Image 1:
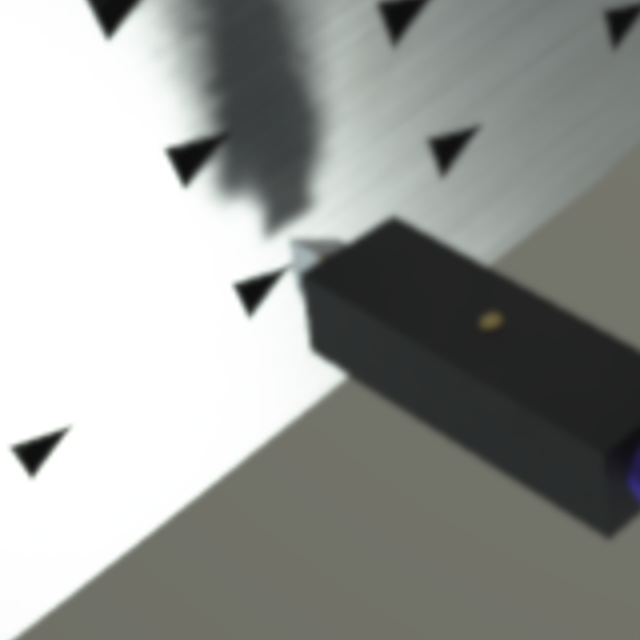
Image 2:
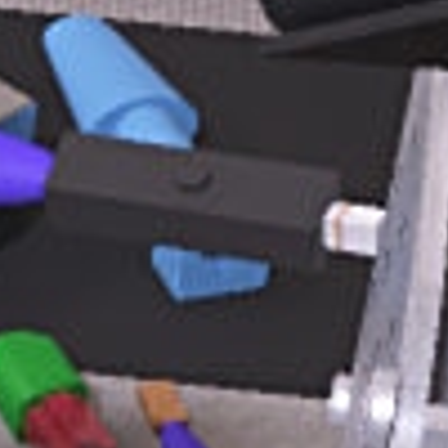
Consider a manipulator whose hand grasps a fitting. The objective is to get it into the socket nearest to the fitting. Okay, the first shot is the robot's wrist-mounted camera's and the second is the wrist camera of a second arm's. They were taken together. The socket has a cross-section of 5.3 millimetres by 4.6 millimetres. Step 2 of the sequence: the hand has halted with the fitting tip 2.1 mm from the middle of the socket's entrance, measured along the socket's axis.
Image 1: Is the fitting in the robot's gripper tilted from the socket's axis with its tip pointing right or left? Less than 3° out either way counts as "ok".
left
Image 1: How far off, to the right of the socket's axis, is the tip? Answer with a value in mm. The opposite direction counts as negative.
3.9
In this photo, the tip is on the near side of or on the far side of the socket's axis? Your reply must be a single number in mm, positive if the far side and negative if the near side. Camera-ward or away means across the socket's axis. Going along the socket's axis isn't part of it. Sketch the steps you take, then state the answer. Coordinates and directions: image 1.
Image 1: tip at (305, 255), socket at (257, 289)
Image 2: tip at (378, 230), socket at (402, 233)
Let g be the gap along the axis, d the offset away from image 1's camera, and s the offset to the right in image 1
s ≈ 3.9 mm
In image 1 it looks 0.4 mm out along the axis: 0.78 g + 0.62 d - 0.01 s = 0.4
In image 2 it looks 0.1 mm across the axis (down is positive): -0.9 d - 0.43 s = 0.1
Solving: g = 2.1 mm, d = -2.0 mm
Final answer: -2.0
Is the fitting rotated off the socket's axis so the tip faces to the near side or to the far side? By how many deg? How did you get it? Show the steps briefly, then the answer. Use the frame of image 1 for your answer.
If it were straight, the fitting would be seen about 52° from end-on
It's seen about 47° from end-on
Its tail end leans 52 - 47 = 5° to the near side, so its tip points to the far side
Final answer: far side, 5°
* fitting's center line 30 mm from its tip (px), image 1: (605, 430)
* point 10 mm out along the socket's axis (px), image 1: (330, 375)
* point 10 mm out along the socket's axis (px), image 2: (300, 216)
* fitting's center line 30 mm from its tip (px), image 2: (96, 184)
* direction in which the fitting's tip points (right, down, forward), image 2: [0.91, 0.18, -0.38]
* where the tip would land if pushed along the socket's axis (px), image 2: (400, 234)
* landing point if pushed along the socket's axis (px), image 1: (290, 238)
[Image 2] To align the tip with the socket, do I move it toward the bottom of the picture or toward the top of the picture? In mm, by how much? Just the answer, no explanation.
up, 0.1 mm
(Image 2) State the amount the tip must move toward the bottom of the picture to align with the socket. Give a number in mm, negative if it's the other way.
-0.1
